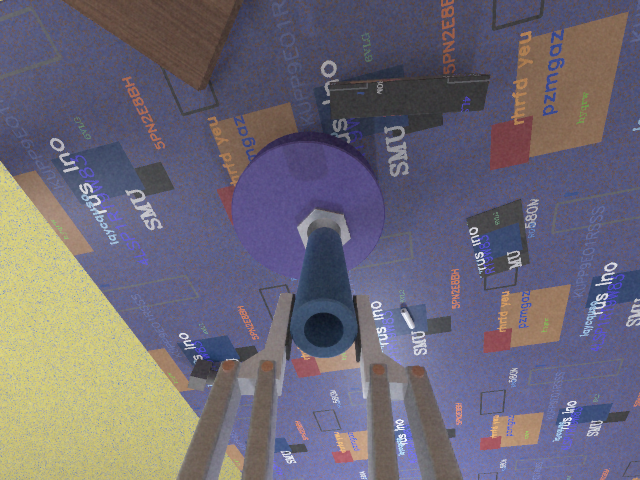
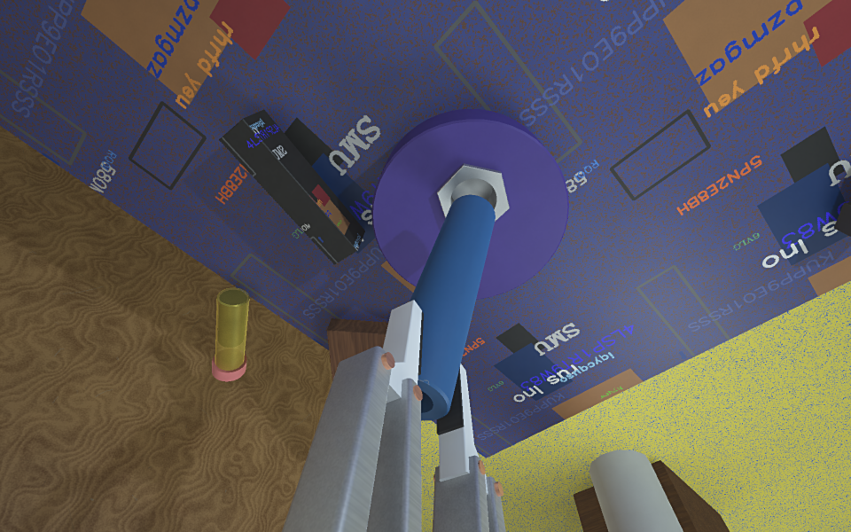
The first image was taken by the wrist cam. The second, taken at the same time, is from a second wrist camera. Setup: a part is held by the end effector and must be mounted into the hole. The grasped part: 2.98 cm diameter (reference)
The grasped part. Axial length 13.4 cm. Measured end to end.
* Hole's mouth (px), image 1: (324, 233)
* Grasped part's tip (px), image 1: (324, 243)
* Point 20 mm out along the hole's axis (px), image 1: (323, 244)
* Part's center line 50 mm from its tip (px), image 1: (324, 264)
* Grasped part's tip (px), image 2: (471, 215)
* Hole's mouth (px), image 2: (473, 200)
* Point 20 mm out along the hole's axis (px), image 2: (475, 212)
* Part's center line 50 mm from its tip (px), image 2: (456, 263)
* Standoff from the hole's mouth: 23.4 mm
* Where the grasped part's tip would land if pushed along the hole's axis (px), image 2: (469, 201)
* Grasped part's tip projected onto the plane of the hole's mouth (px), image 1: (324, 230)
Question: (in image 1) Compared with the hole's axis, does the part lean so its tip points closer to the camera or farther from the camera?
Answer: Farther
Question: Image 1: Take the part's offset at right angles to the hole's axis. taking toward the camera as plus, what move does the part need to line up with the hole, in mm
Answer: -2.6 mm
